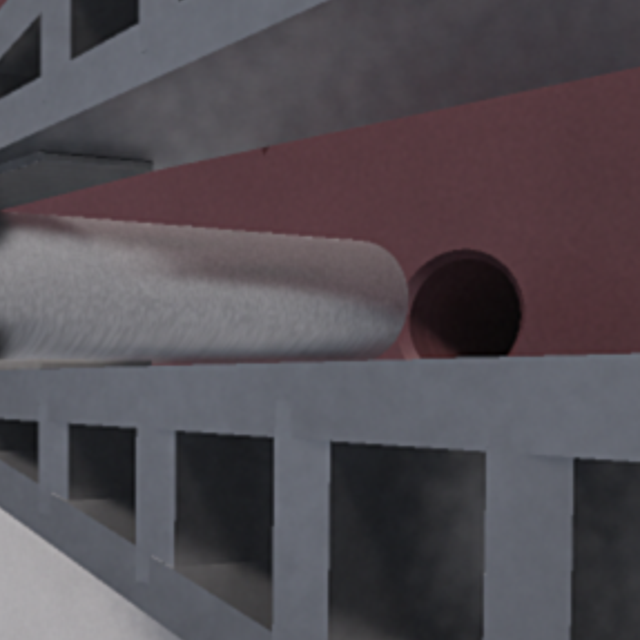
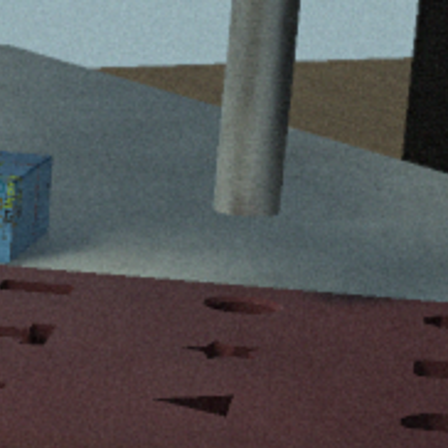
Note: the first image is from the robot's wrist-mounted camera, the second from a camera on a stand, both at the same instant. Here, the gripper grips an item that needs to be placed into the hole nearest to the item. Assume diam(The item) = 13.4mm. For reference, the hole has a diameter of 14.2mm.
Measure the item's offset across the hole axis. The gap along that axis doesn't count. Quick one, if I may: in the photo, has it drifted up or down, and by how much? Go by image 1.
Up, 1.1 mm

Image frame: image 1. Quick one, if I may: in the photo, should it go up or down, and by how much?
Down, 1.1 mm
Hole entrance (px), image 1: (457, 319)
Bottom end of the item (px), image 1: (353, 303)
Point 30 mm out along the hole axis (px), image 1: (284, 309)
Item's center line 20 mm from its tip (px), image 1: (224, 297)
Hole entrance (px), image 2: (242, 304)
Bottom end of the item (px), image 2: (246, 210)
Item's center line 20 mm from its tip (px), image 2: (255, 109)
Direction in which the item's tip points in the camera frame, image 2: [-0.05, 0.93, 0.35]
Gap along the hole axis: 19.2 mm
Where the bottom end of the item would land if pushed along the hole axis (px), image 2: (238, 305)
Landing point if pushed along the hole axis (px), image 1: (459, 309)

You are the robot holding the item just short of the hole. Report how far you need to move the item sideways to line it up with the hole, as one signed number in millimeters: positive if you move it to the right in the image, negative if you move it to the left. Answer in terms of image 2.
+0.9 mm

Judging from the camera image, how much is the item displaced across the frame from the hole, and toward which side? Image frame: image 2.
0.9 mm toward the left
